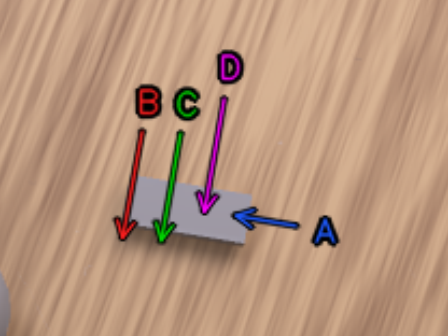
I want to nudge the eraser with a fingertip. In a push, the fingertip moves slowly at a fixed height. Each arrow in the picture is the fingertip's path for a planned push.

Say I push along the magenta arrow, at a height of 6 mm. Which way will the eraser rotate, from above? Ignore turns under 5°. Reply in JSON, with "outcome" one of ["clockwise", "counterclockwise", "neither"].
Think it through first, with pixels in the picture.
The push goes from (224, 98) to (204, 211).
In the picture, it goes mostly down.
The center of mass is at (187, 210).
The push's line passes right of the center of mass.
Pushing down, right of the center of mass, turns it clockwise.
Answer: {"outcome": "clockwise"}
